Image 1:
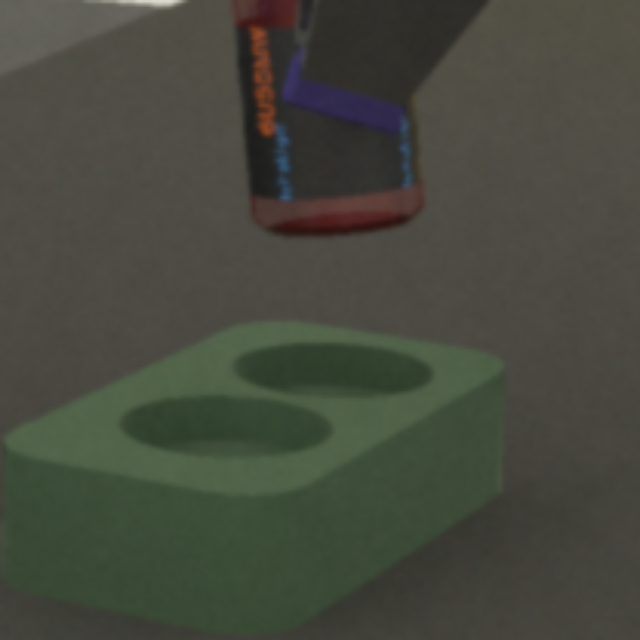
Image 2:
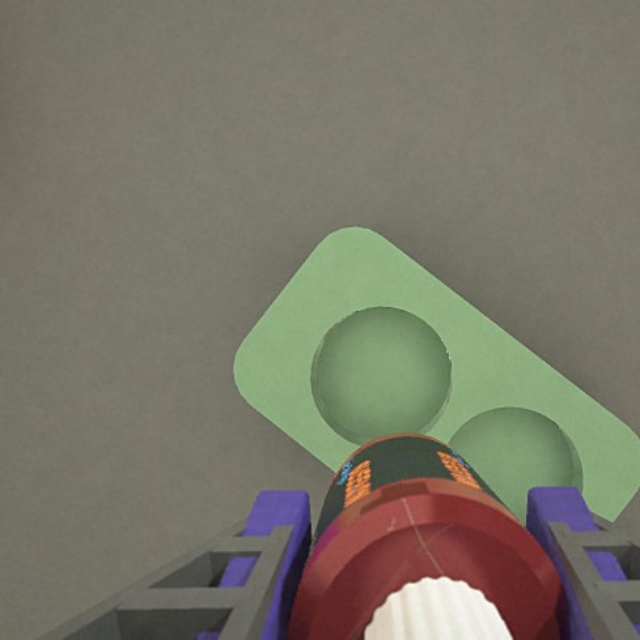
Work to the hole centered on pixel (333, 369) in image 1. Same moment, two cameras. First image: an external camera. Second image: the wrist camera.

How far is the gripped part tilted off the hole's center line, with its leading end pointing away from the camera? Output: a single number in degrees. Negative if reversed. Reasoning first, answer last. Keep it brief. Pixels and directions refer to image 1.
If it were straight, the gripped part would be seen about 77° from end-on
It's seen about 81° from end-on
Its rear end leans 81 - 77 = 4° further from the camera, so its leading end points nearer to the camera
Answer: -4
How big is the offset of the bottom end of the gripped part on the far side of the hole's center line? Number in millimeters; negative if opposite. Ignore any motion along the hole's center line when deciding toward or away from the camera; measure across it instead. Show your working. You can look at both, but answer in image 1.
Image 1: leading end at (339, 224), hole at (333, 369)
Image 2: leading end at (404, 512), hole at (510, 479)
Let g be the gap along the axis, d the offset away from image 1's camera, and s the offset to the right in image 1
s ≈ 0.3 mm
In image 1 it looks 22.7 mm out along the axis: 0.96 g + 0.27 d = 22.7
In image 2 it looks -18.9 mm across the axis (right is positive): 0.77 d - 0.64 s = -18.9
Solving: g = 30.5 mm, d = -24.3 mm
Answer: -24.3
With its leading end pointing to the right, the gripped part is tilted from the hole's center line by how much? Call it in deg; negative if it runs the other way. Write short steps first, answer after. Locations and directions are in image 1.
Leading end at (339, 224)
10 mm back along its center line: (333, 161)
If it were straight, that would be at (341, 162)
The difference has a component of 7.5 px to the left
At about 6.39 px/mm, that's 7.5 / 6.39 = 1.2 mm
Its rear end leans asin(1.2 / 10) = 7° that way, so its leading end points to the right
Answer: +7
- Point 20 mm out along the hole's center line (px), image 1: (336, 251)
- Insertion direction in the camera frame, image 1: [-0.02, 0.99, 0.12]
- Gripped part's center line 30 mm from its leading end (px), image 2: (422, 597)
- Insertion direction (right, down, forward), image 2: [0.02, 0.03, 1.00]
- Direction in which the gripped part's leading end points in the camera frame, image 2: [-0.08, 0.13, 0.99]
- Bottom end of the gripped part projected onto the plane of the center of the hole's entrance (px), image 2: (407, 456)
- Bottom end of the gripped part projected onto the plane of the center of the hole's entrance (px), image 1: (333, 411)
